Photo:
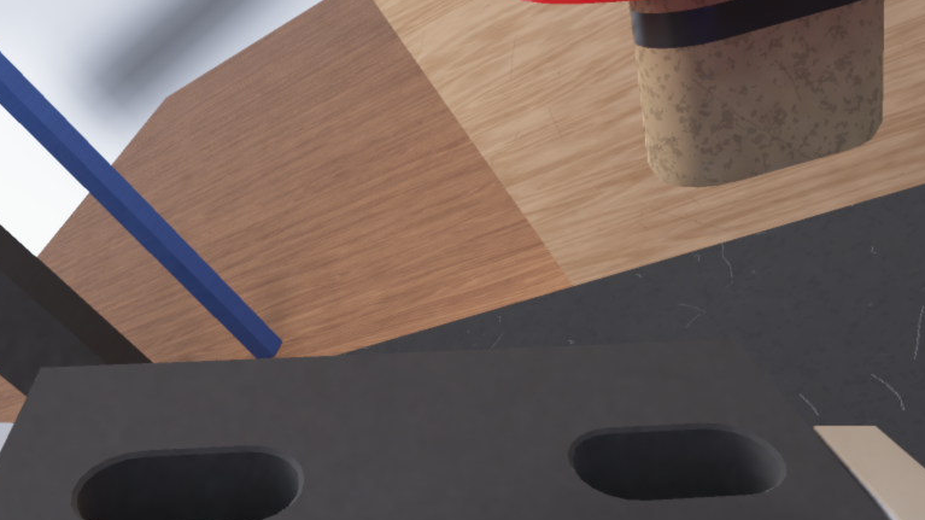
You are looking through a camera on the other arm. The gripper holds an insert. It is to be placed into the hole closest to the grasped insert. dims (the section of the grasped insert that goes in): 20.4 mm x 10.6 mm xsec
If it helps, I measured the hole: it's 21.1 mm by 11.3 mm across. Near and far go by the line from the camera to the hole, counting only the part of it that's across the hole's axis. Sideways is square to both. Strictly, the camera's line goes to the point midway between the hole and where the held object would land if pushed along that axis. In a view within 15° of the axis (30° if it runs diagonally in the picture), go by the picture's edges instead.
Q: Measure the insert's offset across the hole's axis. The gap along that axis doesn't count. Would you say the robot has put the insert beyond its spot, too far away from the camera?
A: Yes
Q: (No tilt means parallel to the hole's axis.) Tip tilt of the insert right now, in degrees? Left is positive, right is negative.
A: -13°
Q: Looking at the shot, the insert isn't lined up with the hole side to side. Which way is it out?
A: Right
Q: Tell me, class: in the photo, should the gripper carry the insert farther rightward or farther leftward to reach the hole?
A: It should carry it farther leftward.
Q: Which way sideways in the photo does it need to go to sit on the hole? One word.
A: left
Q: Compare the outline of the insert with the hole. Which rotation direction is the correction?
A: Clockwise
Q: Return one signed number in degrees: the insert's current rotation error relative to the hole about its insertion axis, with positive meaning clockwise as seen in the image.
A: -2
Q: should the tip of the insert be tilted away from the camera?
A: no
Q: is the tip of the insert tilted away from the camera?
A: yes
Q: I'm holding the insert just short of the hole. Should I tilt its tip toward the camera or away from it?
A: Toward the camera.
